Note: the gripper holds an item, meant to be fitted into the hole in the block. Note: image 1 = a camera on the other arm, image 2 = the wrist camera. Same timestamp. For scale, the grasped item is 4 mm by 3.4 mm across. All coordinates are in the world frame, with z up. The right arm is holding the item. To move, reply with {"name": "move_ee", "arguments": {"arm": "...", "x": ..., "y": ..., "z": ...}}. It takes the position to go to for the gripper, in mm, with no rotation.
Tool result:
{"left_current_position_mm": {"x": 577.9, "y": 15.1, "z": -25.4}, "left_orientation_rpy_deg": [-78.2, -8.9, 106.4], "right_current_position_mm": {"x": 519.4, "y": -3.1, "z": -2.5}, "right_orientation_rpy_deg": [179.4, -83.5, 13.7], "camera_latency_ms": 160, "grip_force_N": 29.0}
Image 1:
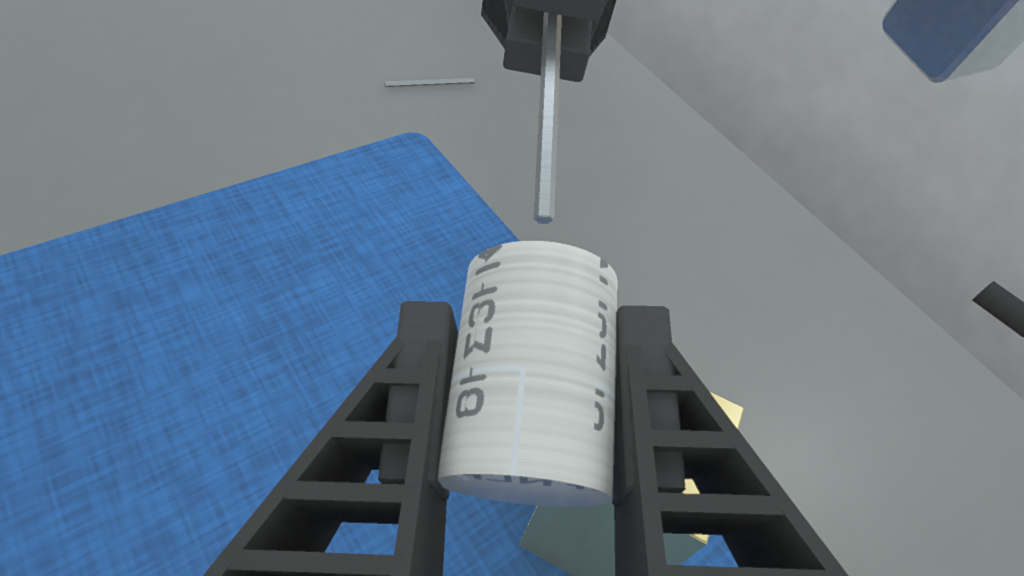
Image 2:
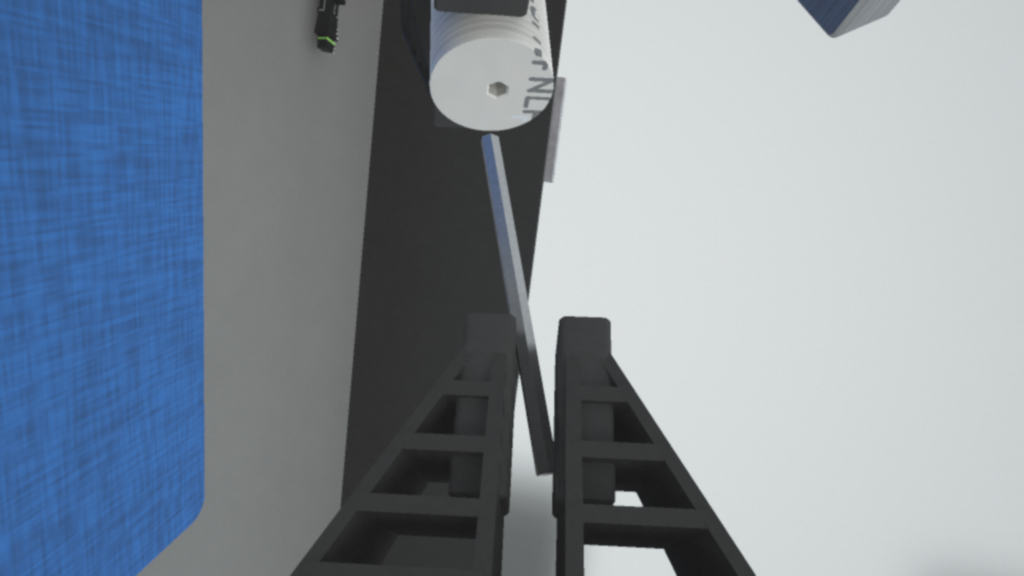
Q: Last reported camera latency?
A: 160 ms
